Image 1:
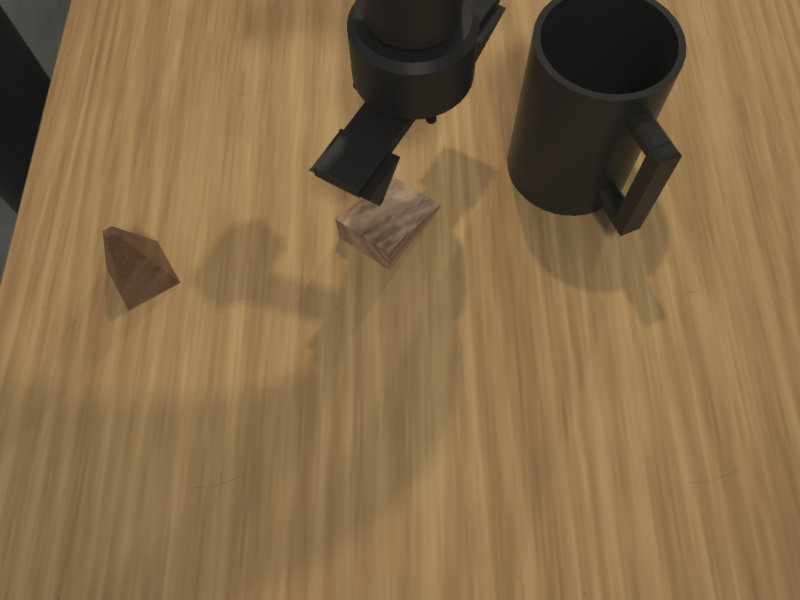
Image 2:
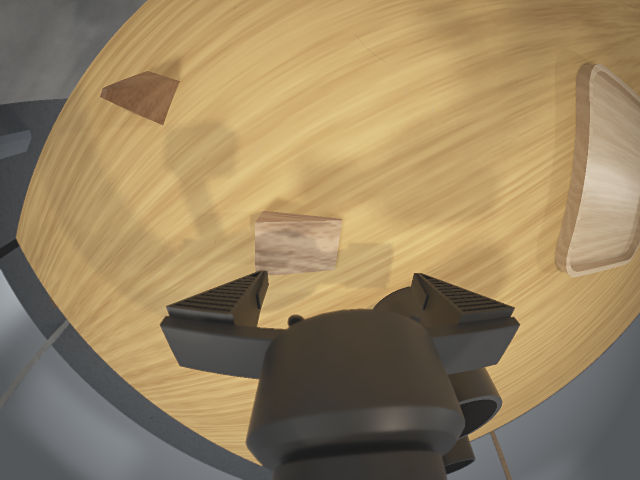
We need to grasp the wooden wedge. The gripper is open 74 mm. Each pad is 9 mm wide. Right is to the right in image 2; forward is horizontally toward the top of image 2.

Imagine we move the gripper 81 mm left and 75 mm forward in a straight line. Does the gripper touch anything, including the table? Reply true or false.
false
